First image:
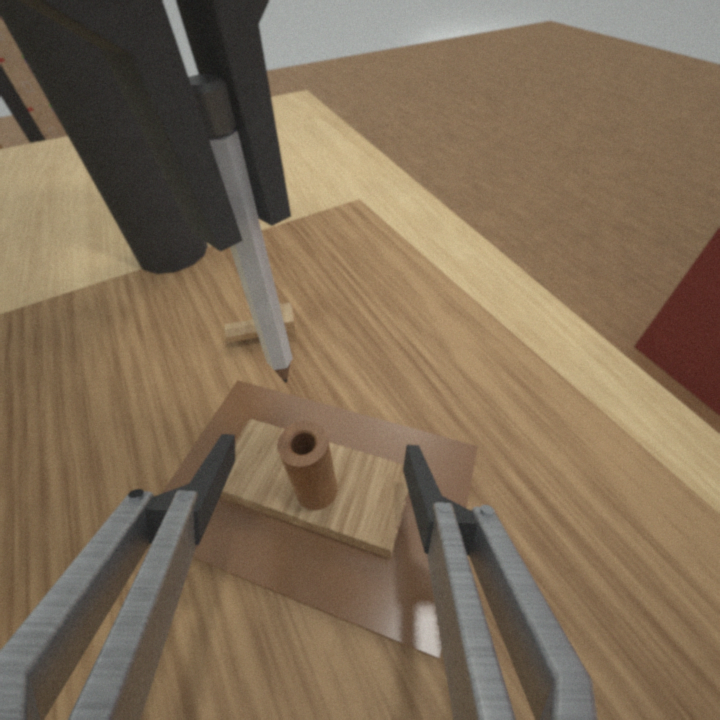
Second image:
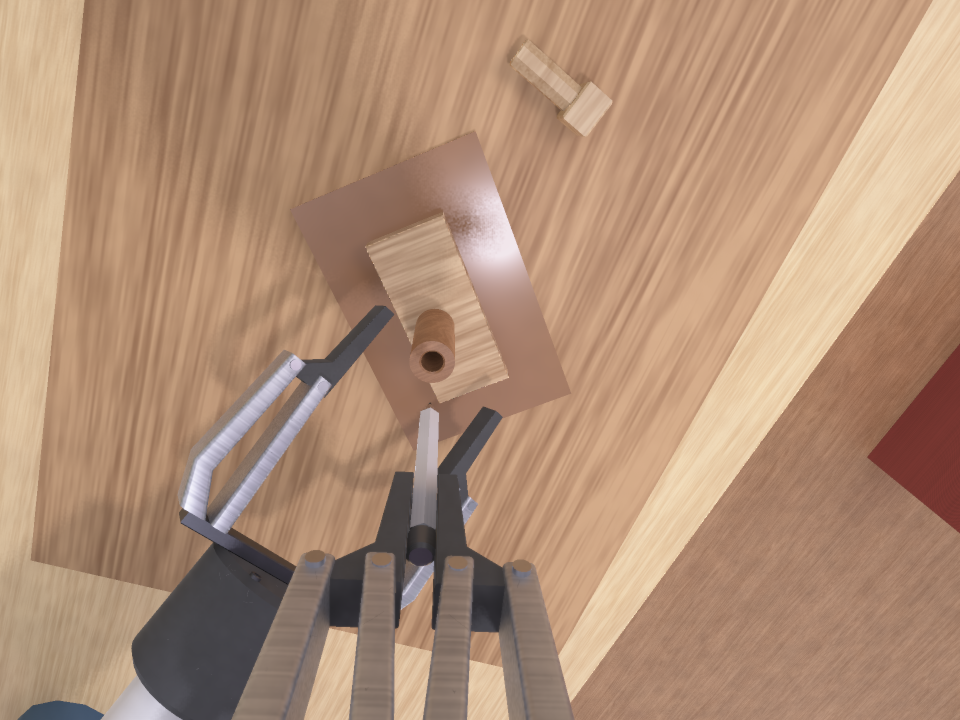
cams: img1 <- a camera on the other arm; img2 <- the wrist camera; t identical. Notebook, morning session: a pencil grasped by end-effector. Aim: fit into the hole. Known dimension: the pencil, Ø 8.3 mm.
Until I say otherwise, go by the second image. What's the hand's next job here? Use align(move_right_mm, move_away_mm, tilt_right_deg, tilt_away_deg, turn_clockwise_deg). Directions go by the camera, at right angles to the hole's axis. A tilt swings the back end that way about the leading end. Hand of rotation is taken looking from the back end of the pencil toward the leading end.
align(-0.5, -0.1, 0, 0, 0)
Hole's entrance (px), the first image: (302, 442)
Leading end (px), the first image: (285, 381)
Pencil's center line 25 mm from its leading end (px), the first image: (271, 330)
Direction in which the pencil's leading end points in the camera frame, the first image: [0.03, 0.65, 0.76]
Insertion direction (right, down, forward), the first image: [0.04, 0.64, 0.76]
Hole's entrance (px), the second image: (432, 362)
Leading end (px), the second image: (430, 403)
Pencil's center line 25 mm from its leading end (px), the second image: (428, 434)
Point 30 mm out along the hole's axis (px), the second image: (429, 389)
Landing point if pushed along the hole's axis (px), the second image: (433, 362)
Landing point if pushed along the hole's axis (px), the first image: (303, 442)
